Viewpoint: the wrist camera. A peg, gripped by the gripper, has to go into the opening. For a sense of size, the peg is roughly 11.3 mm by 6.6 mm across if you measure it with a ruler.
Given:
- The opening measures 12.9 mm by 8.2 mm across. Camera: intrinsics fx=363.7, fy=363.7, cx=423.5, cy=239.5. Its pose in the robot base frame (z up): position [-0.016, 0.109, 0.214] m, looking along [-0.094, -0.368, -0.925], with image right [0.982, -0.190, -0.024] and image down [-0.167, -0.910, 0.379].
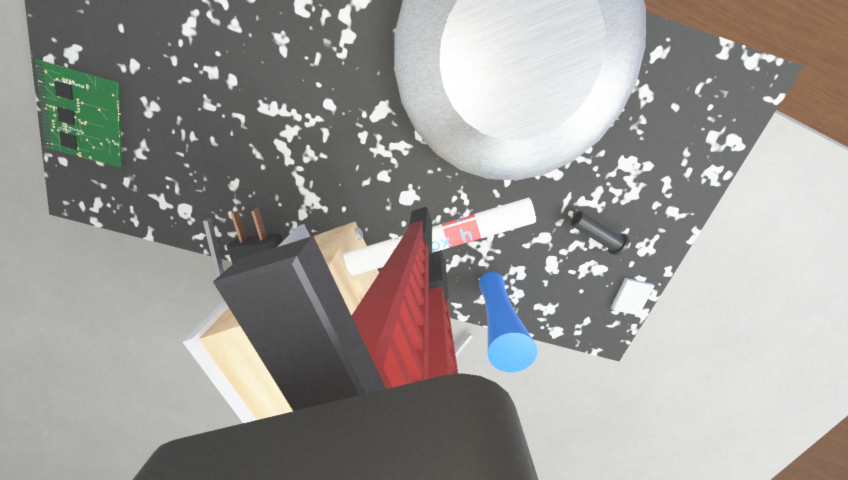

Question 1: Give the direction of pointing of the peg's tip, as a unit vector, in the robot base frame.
[-0.99, -0.13, 0.00]

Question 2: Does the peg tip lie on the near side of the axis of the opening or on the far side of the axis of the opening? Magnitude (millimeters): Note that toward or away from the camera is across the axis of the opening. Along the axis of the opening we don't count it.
near side, 5.0 mm

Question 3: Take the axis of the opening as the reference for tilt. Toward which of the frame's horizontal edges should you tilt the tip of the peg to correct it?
Toward the bottom edge

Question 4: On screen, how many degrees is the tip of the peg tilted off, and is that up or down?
2°, up

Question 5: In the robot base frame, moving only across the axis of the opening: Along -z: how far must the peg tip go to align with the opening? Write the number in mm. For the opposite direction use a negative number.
-0.4

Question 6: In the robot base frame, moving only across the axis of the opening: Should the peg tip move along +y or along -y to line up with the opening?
-y
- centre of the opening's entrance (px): [359, 290]
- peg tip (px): [347, 264]
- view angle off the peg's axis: 69°
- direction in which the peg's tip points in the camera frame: [-0.95, 0.28, 0.14]
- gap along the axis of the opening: 0.3 mm
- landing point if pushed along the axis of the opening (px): [347, 264]
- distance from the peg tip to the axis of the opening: 14.0 mm
